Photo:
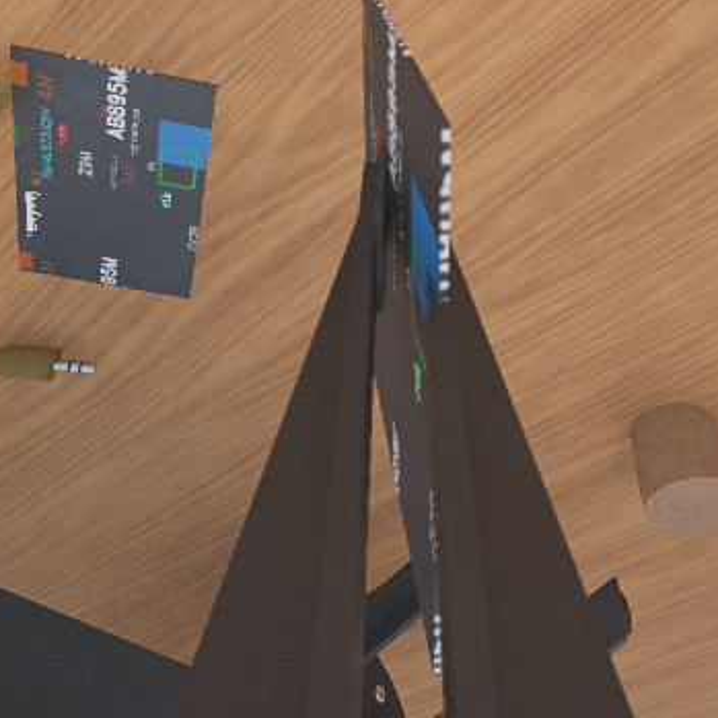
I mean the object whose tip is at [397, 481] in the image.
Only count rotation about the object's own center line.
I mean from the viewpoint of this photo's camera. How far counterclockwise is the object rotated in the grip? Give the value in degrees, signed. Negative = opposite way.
12

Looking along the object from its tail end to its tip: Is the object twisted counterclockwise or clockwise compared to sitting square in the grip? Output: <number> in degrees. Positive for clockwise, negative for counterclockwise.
-12
